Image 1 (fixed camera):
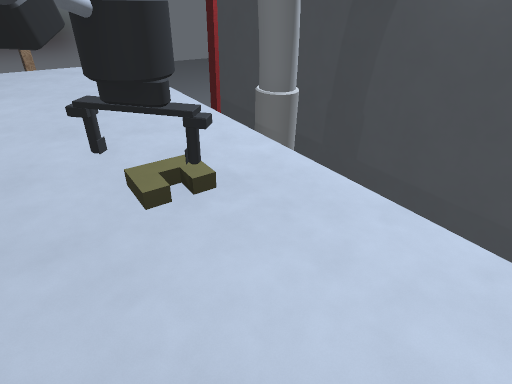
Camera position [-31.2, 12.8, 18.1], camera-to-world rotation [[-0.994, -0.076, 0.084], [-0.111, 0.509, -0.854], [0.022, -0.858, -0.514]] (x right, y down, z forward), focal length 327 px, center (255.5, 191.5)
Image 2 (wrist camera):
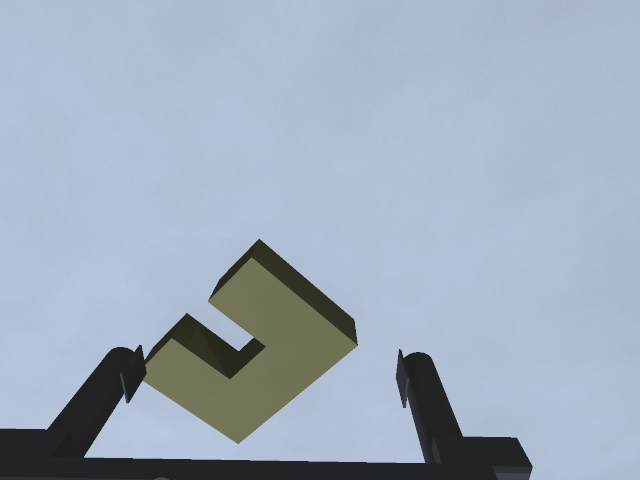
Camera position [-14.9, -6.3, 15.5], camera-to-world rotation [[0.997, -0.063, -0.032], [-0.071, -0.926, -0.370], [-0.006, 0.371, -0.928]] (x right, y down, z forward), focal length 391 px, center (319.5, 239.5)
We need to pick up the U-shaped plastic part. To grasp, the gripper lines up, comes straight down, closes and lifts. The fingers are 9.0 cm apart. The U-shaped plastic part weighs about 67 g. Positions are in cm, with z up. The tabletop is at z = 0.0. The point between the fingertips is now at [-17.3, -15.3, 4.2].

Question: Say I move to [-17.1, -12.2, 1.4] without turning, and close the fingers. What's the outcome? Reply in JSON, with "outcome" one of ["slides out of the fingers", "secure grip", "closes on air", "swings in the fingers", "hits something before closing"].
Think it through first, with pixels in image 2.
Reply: Open fingertips: [161, 247] and [390, 251]
Their height above the table: 1.4 cm
Way in: clear.
The fingers overlap it by 0.6 cm from their tips.
They meet a corner or a slope.
That's too steep for friction to hold.
Answer: {"outcome": "slides out of the fingers"}

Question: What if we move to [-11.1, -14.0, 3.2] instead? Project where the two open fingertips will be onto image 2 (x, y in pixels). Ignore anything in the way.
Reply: [317, 301] and [564, 305]

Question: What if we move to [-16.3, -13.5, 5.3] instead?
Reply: [148, 332] and [435, 337]

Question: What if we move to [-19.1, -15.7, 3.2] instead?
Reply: [113, 352] and [345, 356]

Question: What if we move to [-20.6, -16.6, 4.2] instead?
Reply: [67, 392] and [309, 397]
